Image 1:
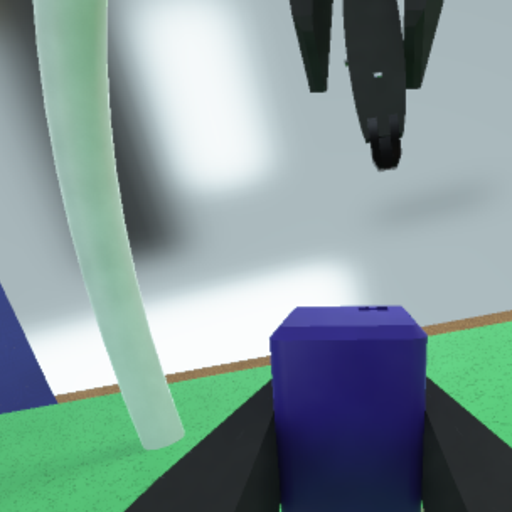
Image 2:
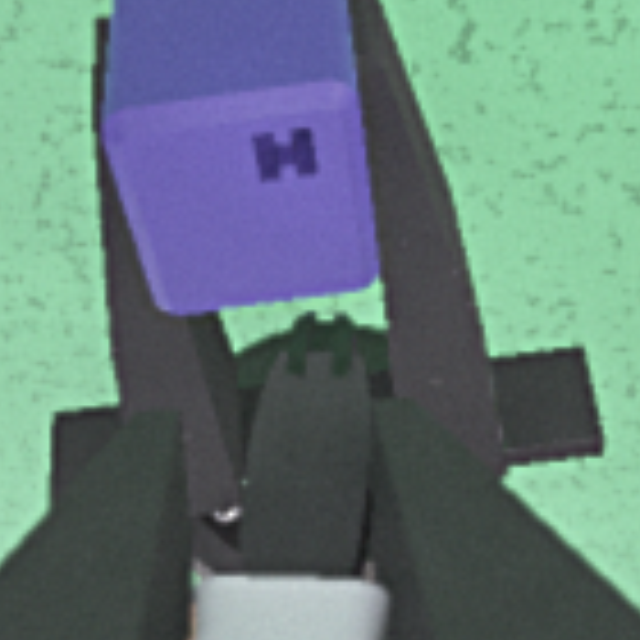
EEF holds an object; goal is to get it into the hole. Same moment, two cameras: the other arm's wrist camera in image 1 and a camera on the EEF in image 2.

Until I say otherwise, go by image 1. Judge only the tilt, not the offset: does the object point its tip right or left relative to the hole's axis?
Right
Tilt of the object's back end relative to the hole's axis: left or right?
Left
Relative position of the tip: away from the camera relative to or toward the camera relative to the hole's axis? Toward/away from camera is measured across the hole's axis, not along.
Away
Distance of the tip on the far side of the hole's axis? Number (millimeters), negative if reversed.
1
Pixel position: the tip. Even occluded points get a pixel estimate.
(388, 169)
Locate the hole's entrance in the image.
(373, 308)
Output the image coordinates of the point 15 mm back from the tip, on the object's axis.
(377, 77)
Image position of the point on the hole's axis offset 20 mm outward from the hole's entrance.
(373, 202)
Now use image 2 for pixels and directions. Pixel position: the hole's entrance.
(285, 155)
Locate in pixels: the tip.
(326, 325)
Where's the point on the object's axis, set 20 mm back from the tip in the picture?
(307, 510)
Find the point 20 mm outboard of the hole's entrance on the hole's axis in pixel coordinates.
(294, 293)
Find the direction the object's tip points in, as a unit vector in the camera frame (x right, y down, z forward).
[0.08, -0.80, 0.60]
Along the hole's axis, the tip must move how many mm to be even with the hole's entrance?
26 mm
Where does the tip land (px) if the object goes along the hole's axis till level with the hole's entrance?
(311, 142)
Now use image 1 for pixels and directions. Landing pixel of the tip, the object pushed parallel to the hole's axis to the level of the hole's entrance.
(386, 307)
